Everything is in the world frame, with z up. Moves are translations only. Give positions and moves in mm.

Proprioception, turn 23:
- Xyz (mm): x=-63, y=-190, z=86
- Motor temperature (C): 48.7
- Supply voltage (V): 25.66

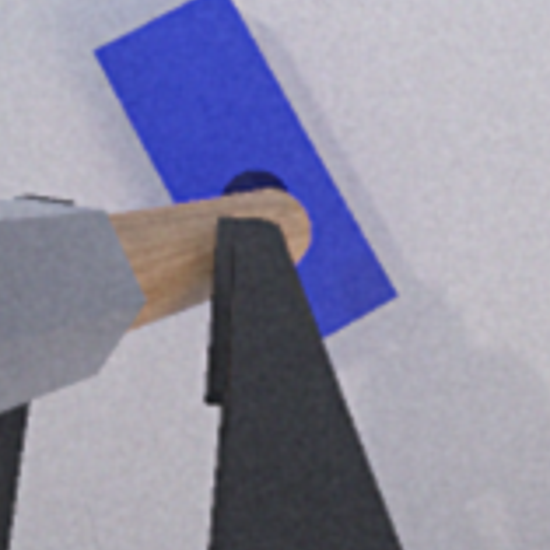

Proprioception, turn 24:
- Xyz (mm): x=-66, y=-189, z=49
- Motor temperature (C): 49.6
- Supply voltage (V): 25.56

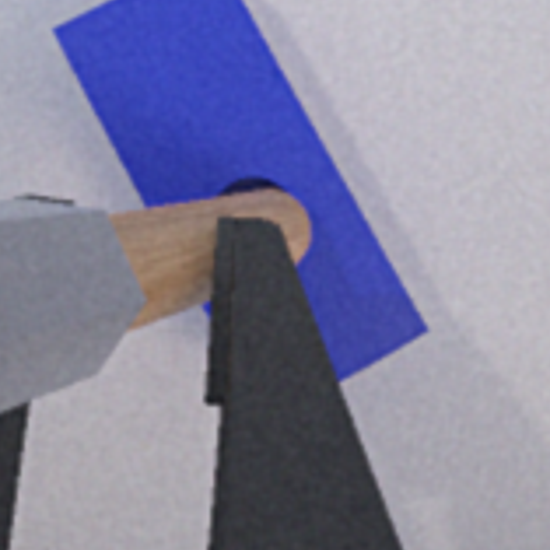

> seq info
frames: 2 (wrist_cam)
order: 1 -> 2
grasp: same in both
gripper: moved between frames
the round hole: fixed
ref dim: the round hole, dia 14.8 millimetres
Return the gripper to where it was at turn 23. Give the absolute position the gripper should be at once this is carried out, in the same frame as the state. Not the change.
x=-63, y=-190, z=86
